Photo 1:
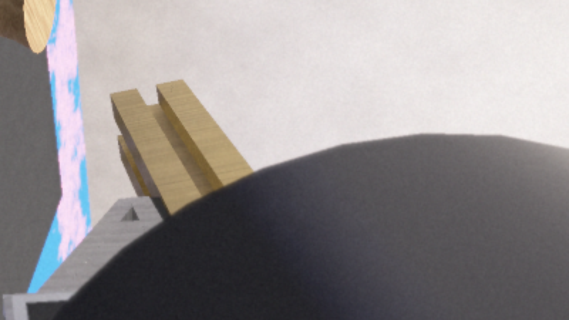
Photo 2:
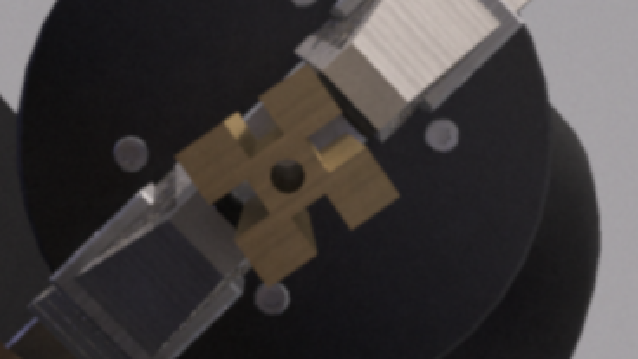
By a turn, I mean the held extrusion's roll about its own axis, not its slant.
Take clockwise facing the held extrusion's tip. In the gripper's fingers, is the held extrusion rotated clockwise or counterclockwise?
clockwise
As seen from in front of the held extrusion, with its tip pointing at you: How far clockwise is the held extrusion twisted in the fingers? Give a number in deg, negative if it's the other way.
+9
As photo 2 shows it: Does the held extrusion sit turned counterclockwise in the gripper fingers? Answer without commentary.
no
